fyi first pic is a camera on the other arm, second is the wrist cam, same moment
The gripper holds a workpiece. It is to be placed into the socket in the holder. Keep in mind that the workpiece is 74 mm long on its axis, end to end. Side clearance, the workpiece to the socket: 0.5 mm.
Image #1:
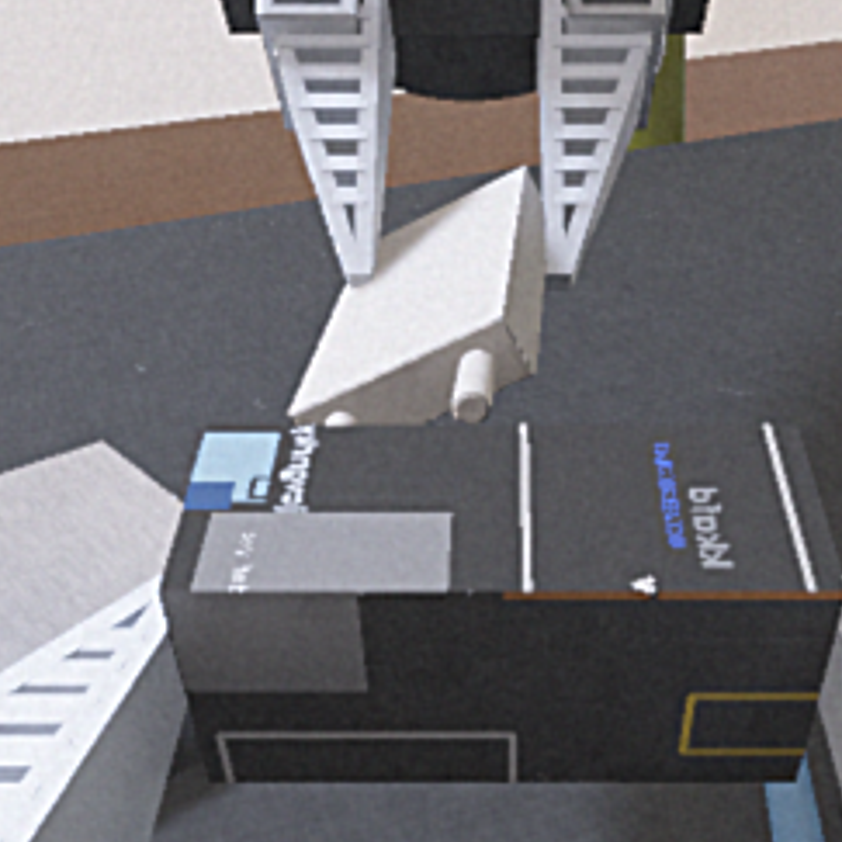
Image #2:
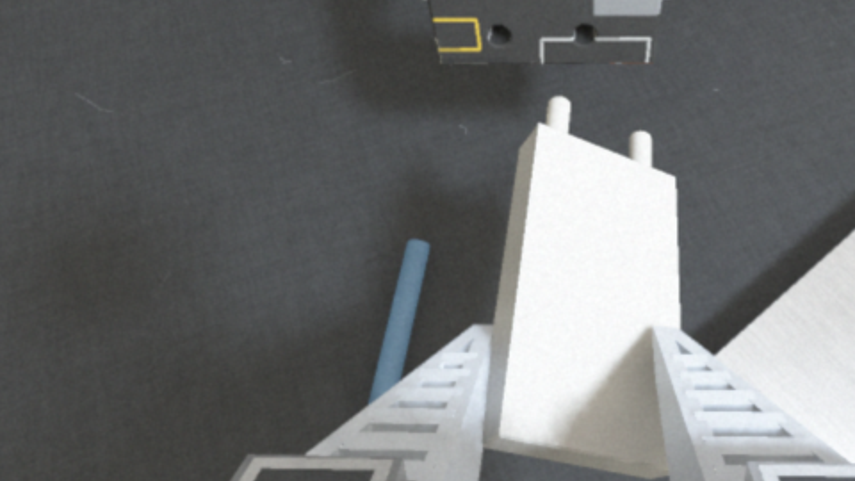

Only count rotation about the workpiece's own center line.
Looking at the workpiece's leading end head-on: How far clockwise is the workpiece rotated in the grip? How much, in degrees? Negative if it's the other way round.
-28
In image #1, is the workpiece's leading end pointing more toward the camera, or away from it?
toward
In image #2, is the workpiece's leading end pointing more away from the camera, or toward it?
away
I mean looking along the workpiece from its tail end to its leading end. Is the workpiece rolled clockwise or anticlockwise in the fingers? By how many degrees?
clockwise, 28 degrees
